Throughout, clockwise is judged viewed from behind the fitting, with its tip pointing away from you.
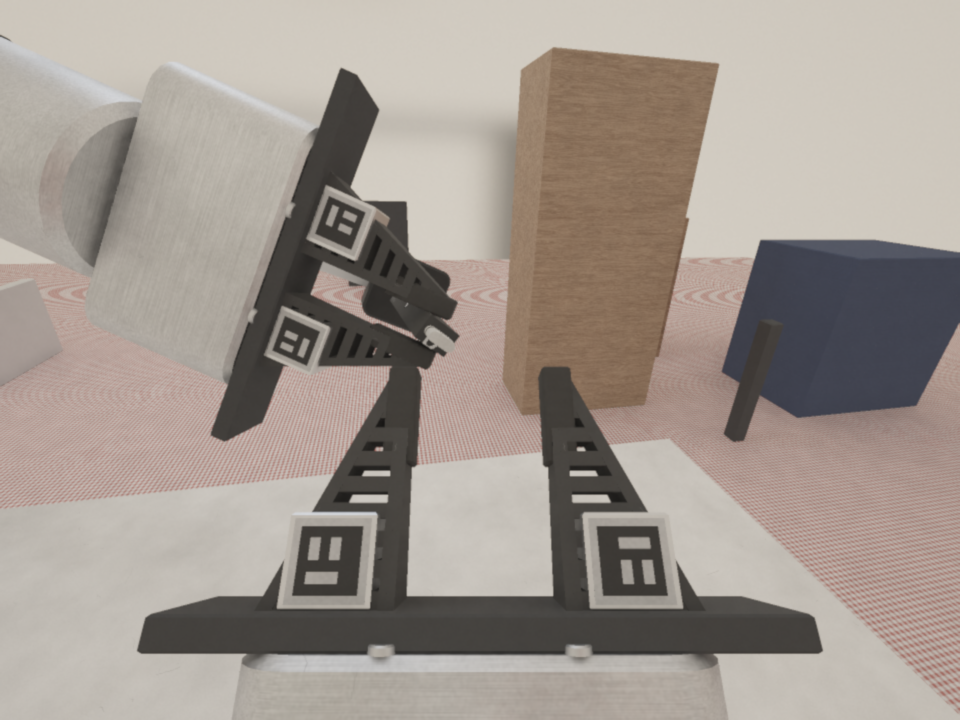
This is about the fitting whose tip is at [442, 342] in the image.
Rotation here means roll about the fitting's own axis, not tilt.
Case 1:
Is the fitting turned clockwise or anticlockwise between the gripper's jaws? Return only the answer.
anticlockwise

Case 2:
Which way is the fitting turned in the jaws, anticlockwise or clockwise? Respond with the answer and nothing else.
anticlockwise
